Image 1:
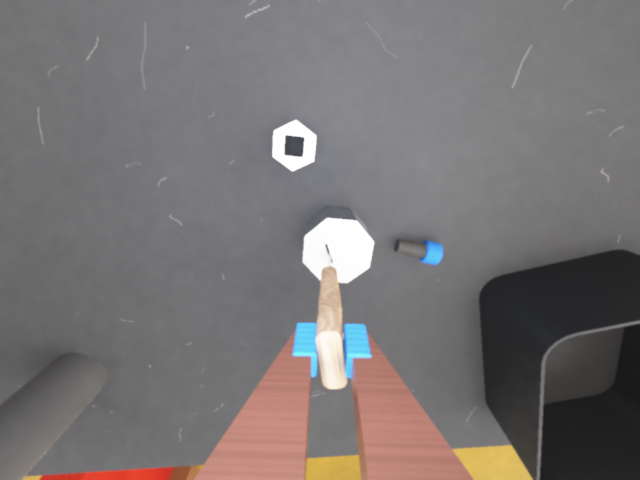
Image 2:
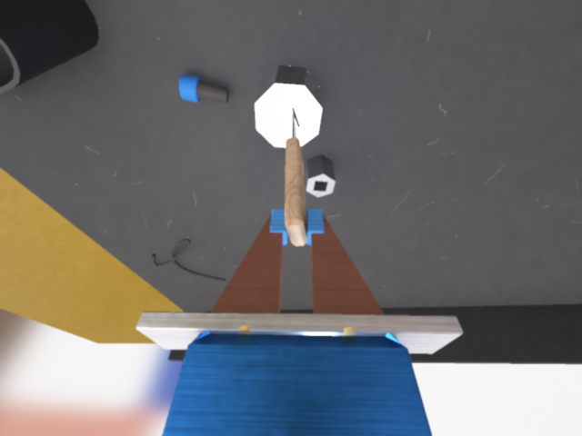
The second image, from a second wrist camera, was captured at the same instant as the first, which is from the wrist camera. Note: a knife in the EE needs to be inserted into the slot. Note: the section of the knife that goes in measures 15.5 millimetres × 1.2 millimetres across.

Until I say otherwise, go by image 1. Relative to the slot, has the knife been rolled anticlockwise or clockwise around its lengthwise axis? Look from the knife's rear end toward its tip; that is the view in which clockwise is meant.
clockwise

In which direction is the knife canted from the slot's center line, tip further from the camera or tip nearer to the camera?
further

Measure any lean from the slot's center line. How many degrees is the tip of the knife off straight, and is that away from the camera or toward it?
6°, away from the camera

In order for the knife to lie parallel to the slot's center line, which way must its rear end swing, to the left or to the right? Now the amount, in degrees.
1° right

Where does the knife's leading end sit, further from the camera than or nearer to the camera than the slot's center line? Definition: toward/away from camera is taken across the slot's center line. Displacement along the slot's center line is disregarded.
further

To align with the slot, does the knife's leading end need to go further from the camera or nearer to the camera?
nearer

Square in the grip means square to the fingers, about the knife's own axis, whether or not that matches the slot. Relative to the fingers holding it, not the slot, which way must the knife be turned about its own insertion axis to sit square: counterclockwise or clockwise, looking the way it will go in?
Clockwise

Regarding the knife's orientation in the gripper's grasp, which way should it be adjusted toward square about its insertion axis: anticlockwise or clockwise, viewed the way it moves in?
Clockwise
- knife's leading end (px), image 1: (330, 261)
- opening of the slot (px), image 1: (329, 253)
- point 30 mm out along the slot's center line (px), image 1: (330, 273)
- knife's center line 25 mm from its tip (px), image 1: (331, 275)
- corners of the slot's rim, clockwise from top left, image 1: (324, 244), (327, 243), (333, 263), (330, 263)
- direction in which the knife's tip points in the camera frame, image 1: [0.04, -0.27, 0.96]
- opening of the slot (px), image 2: (295, 117)
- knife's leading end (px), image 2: (294, 118)
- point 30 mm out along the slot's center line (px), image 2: (295, 138)
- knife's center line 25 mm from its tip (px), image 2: (294, 139)
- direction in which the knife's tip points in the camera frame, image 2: [-0.01, -0.81, 0.58]
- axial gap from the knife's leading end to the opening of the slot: 7.3 mm
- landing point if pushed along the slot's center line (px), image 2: (294, 113)
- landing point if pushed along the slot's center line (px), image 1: (330, 257)
